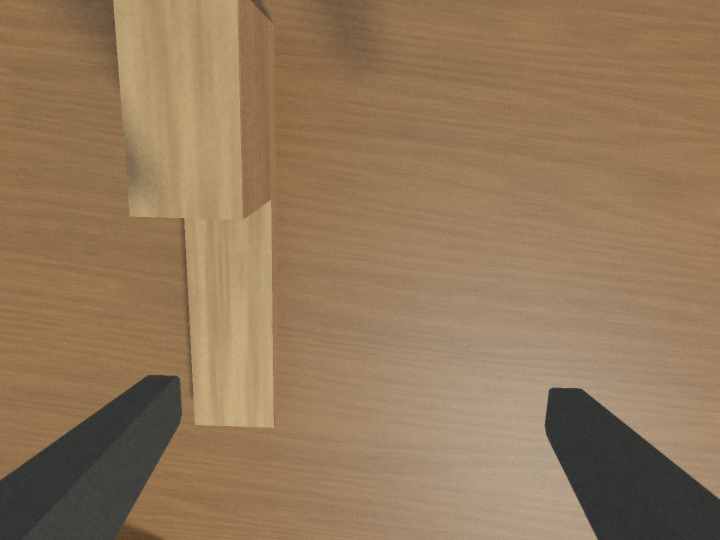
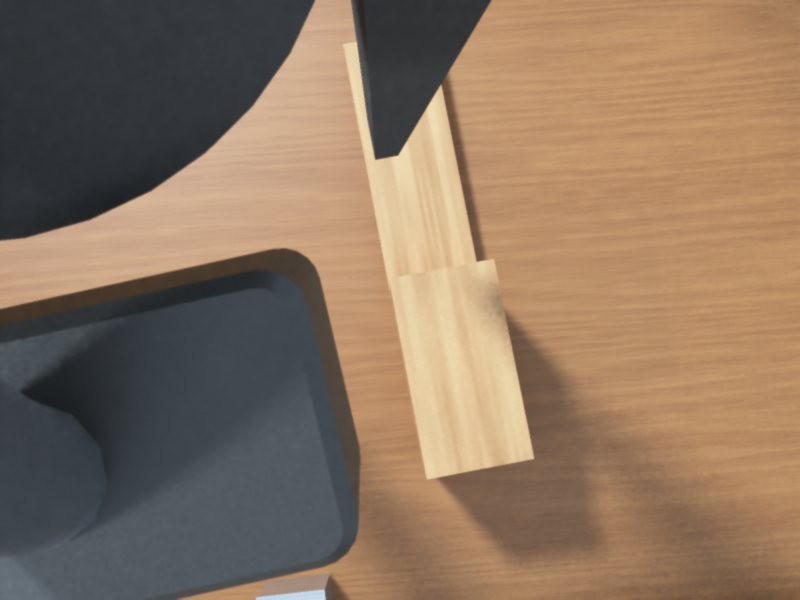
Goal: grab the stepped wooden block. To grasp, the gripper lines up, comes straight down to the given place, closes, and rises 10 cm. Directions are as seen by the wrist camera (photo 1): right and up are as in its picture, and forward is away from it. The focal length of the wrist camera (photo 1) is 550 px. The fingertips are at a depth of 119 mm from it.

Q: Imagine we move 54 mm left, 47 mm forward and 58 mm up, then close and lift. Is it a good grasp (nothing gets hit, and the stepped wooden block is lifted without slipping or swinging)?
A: Yes.
